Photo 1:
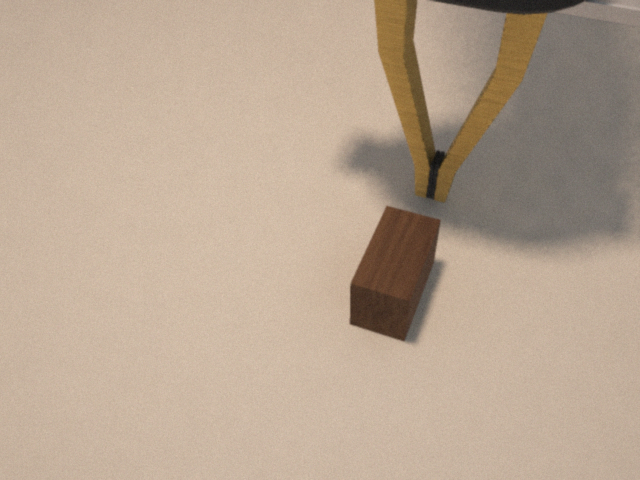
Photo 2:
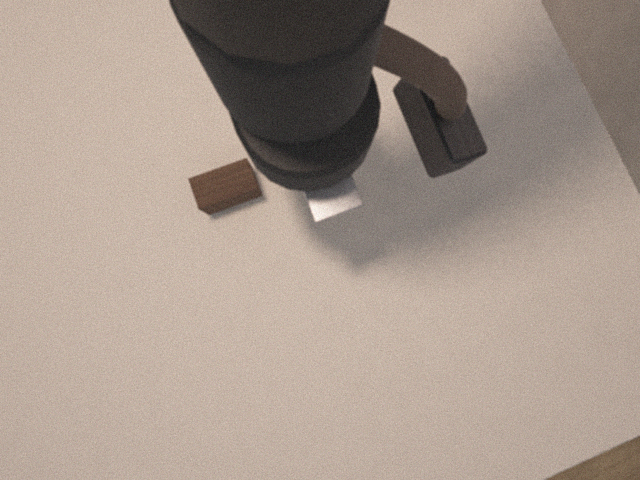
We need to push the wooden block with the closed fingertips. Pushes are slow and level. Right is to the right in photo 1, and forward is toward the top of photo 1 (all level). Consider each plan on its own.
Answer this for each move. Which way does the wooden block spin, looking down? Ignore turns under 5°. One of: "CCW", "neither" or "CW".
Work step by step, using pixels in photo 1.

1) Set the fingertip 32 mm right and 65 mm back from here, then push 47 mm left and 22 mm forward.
Center of mass: [395, 272]
Path: [537, 309] to [409, 265]
Looking along the push, its line passes 12 mm right of the center of mass.
Pushing on the right turns it counterclockwise.
Answer: CCW

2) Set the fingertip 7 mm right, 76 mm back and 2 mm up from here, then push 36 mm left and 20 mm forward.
Center of mass: [395, 272]
Path: [476, 332] to [374, 289]
Looking along the push, its line passes 6 mm left of the center of mass.
Pushing on the left turns it clockwise.
Answer: CW

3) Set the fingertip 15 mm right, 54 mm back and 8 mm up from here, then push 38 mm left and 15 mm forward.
Center of mass: [395, 272]
Path: [489, 276] to [387, 247]
Looking along the push, its line passes 12 mm right of the center of mass.
Pushing on the right turns it counterclockwise.
Answer: CCW

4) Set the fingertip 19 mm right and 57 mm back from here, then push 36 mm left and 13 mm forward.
Center of mass: [395, 272]
Path: [500, 293] to [404, 269]
Looking along the push, its line passes 10 mm right of the center of mass.
Pushing on the right turns it counterclockwise.
Answer: CCW

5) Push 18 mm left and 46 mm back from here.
Center of mass: [395, 272]
Path: [433, 191] to [399, 272]
The line of the push goes through the center of mass.
That leaves almost no lever to turn it.
Answer: neither

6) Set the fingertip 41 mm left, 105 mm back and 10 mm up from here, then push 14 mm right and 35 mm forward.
Center of mass: [395, 272]
Path: [348, 394] to [384, 306]
Looking along the push, its line passes 1 mm right of the center of mass.
That leaves almost no lever to turn it.
Answer: neither

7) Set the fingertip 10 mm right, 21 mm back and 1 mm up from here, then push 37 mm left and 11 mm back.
Center of mass: [395, 272]
Path: [461, 225] to [375, 246]
Looking along the push, its line passes 21 mm right of the center of mass.
Pushing on the right turns it counterclockwise.
Answer: CCW

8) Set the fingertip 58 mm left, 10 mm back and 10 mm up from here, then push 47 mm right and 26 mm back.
Center of mass: [395, 272]
Path: [300, 193] to [416, 237]
Looking along the push, its line passes 19 mm left of the center of mass.
Pushing on the left turns it clockwise.
Answer: CW
